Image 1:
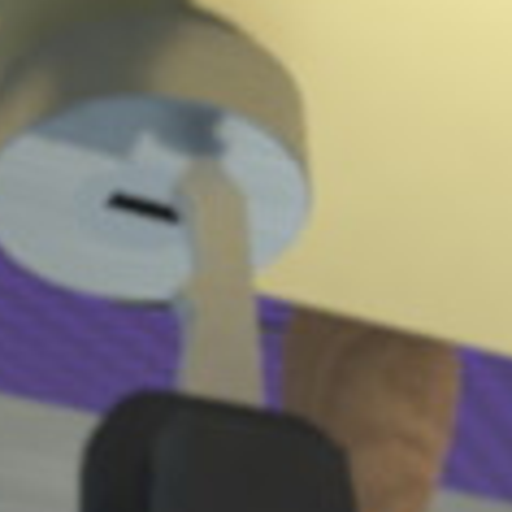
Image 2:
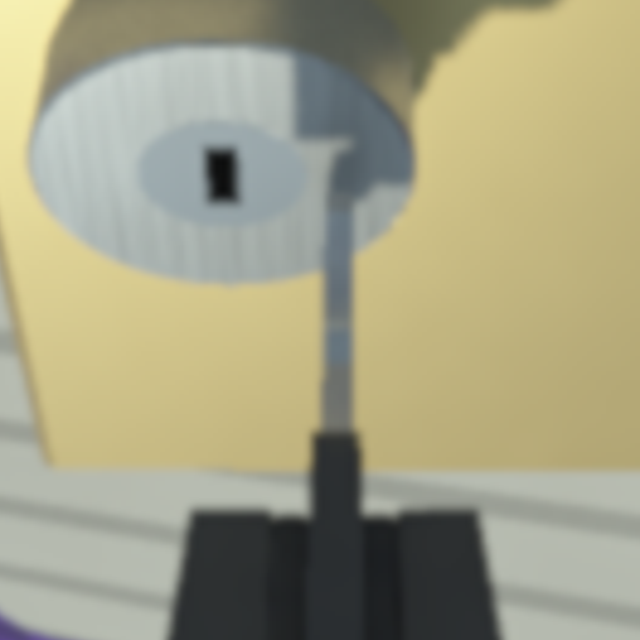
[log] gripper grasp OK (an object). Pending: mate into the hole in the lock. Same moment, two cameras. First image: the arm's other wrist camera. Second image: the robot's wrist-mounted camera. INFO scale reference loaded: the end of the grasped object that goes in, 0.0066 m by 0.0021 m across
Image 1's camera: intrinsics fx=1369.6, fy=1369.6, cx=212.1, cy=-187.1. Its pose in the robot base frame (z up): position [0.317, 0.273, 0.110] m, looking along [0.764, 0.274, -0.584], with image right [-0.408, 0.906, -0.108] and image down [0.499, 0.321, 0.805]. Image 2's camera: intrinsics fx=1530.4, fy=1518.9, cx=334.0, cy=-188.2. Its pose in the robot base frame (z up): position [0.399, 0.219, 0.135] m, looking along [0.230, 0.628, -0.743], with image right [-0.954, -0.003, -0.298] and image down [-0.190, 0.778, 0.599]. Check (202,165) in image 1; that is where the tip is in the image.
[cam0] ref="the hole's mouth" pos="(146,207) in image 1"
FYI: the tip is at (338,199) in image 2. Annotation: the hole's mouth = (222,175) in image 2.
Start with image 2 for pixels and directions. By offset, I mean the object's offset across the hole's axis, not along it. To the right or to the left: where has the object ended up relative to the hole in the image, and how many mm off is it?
To the right, 8.7 mm
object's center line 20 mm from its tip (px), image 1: (215,397)
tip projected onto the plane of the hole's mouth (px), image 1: (202,154)
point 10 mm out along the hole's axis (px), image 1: (143,312)
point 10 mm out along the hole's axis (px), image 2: (213,292)
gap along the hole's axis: 1.1 mm
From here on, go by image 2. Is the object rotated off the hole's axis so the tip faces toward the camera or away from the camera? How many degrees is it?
toward, 2°
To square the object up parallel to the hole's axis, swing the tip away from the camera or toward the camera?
away
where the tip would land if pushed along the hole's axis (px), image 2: (338,187)
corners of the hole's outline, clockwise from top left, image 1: (114,189), (189,209), (177,225), (102,206)
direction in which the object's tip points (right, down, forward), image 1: [-0.05, -0.64, 0.77]
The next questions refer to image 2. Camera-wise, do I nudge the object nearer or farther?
nearer
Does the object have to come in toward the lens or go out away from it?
in
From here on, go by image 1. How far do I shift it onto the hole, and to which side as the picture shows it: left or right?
4.8 mm to the left
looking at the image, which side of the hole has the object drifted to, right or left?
right
